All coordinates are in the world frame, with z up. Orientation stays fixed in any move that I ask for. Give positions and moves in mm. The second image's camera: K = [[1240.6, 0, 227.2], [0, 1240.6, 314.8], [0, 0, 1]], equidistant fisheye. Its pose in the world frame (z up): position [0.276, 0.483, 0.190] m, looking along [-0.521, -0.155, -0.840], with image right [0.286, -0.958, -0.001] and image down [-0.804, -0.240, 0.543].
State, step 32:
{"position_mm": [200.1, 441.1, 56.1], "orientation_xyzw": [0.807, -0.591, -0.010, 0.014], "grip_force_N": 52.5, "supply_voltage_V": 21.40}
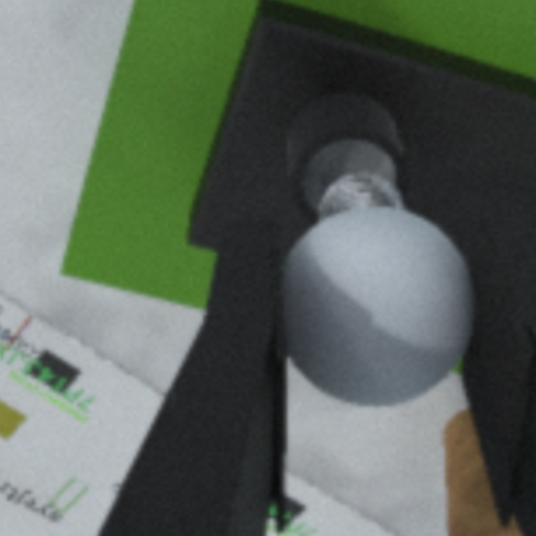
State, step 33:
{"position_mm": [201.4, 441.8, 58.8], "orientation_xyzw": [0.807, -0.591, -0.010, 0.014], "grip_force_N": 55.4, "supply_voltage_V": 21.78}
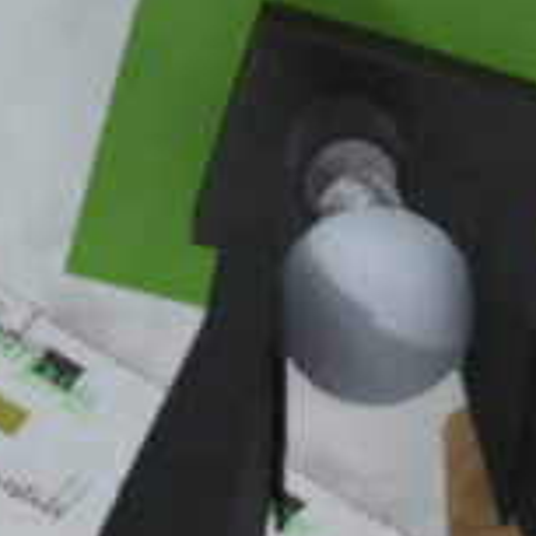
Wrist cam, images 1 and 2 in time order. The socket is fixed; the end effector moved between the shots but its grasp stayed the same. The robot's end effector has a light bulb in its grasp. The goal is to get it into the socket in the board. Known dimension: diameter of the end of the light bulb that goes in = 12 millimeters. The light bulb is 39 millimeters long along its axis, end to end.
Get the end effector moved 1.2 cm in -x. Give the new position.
[189.4, 441.8, 58.8]
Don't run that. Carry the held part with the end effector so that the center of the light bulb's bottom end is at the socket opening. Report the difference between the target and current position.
[0.8, 1.5, -5.8]
